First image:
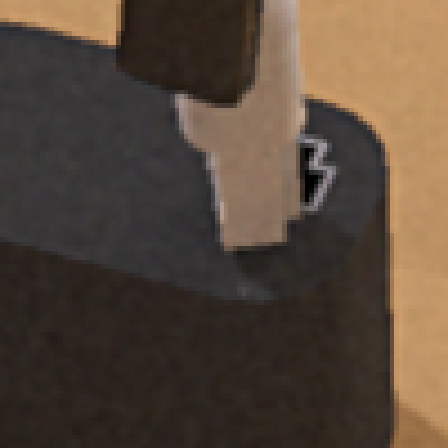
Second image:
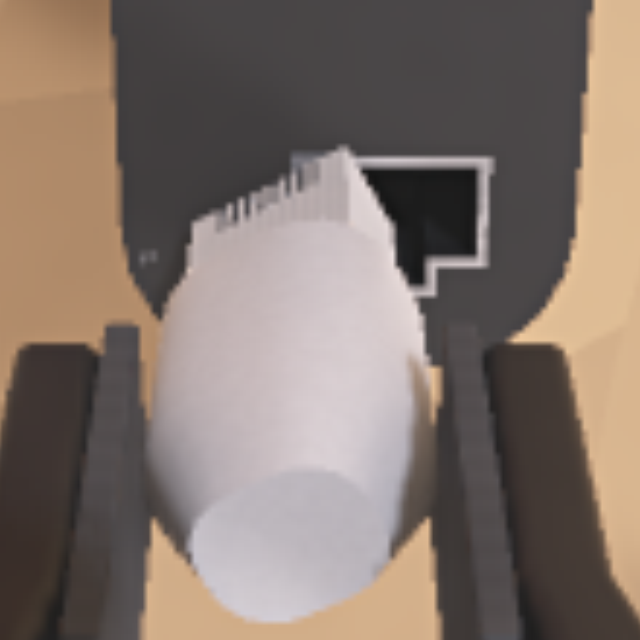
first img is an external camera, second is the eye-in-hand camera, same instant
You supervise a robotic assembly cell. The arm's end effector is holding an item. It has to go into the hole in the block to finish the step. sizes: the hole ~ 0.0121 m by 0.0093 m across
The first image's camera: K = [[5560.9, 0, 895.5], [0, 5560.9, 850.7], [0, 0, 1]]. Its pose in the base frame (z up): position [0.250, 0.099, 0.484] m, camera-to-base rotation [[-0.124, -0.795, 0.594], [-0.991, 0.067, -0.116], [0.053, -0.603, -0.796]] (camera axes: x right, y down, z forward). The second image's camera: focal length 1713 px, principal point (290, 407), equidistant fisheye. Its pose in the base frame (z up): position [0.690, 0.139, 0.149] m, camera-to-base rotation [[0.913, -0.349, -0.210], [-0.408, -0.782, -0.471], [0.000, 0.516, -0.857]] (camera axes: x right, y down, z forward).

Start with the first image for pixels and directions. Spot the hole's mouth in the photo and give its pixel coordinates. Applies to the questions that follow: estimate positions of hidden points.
(269, 176)
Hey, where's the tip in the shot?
(247, 207)
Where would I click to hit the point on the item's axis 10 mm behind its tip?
(242, 142)
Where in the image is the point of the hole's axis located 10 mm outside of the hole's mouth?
(266, 111)
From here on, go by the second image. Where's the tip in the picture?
(292, 223)
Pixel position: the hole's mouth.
(390, 212)
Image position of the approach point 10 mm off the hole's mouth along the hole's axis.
(398, 278)
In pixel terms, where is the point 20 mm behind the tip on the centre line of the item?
(291, 368)
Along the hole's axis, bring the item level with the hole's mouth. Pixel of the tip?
(292, 212)
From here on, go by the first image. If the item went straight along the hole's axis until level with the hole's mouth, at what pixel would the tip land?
(248, 218)
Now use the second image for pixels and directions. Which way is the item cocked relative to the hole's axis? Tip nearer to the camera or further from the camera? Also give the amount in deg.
1° further
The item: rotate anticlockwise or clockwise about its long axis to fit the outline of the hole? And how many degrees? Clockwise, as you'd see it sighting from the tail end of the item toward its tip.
29° clockwise
